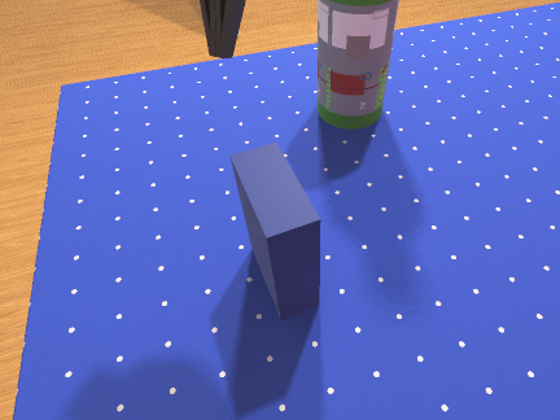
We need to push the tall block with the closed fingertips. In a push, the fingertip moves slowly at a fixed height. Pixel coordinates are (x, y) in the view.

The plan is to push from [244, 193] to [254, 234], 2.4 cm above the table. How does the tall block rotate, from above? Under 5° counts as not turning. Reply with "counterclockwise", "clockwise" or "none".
counterclockwise
